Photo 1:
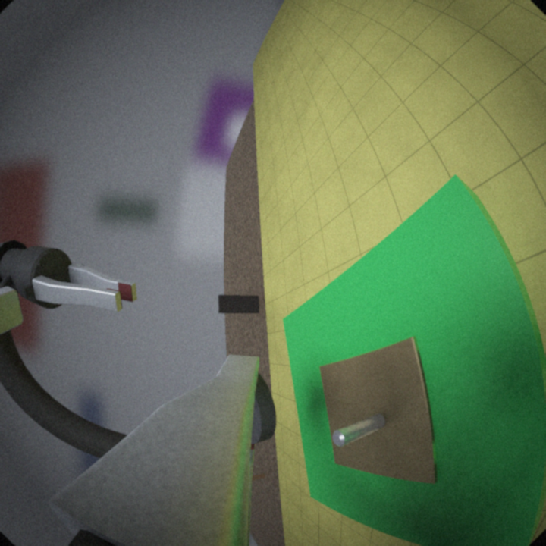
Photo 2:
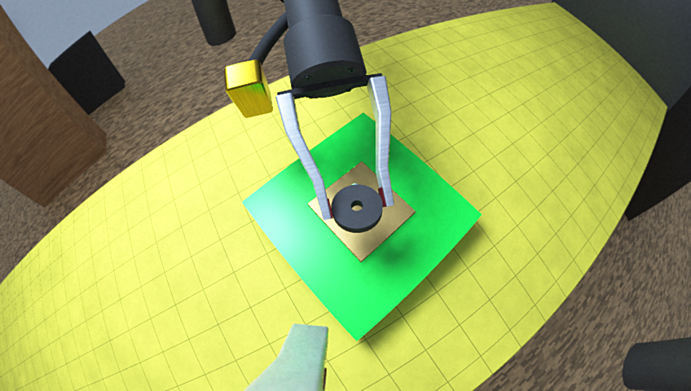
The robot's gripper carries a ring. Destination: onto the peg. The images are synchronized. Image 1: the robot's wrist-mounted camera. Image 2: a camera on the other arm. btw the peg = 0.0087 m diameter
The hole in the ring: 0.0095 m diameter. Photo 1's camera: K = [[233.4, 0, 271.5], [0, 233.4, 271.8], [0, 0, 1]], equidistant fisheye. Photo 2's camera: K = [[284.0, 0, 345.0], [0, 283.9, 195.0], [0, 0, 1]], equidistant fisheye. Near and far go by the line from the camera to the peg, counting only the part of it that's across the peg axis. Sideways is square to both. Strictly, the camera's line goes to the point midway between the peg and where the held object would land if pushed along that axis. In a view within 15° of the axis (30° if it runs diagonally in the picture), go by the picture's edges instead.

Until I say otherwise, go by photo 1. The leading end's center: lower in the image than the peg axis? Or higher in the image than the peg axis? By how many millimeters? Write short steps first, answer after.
Leading end at (256, 404), peg at (336, 439)
Gap along the axis ≈ 27.2 mm
Pushed straight on, it lands at (301, 396)
Its miss has a component of 50.3 px toward the top of the picture
Scale that way ≈ 1.82 px/mm
Offset = 50.3 / 1.82 = 27.6 mm
=> higher, 27.6 mm

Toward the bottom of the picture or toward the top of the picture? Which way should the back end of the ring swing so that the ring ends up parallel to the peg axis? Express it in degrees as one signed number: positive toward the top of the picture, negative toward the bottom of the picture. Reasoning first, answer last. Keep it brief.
Leading end at (256, 404)
10 mm back along its center line: (238, 408)
If it were straight, that would be at (237, 407)
The difference has a component of 1.8 px toward the bottom of the picture
At about 1.87 px/mm, that's 1.8 / 1.87 = 1.0 mm
Its back end leans asin(1.0 / 10) = 6° that way, so its leading end points toward the top of the picture
=> 6

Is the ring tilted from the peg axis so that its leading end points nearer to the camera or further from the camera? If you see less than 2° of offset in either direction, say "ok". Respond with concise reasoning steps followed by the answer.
If it were straight, the ring would be seen about 73° from end-on
It's seen about 66° from end-on
Its back end leans 73 - 66 = 7° nearer to the camera, so its leading end points further from the camera
=> further

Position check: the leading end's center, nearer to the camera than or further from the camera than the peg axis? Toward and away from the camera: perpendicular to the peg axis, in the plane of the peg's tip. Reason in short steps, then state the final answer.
Photo 1: leading end at (256, 404), peg at (336, 439)
Photo 2: leading end at (357, 210), peg at (355, 186)
Let g be the gap along the axis, d the offset away from photo 1's camera, and s the offset downward in photo 1
s ≈ -27.7 mm
In photo 1 it looks 32.8 mm out along the axis: 0.84 g + 0.54 d + 0.07 s = 32.8
In photo 2 it looks -19.2 mm out along the axis: 0.46 g - 0.53 d + 0.71 s = -19.2
Solving: g = 26.9 mm, d = 22.5 mm
=> further
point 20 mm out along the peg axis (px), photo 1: (299, 451)
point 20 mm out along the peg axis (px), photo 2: (355, 176)
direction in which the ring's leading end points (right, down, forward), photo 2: [0.07, 0.55, 0.83]
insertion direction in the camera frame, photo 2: [0.04, 0.43, 0.90]
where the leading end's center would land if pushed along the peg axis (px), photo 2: (357, 222)
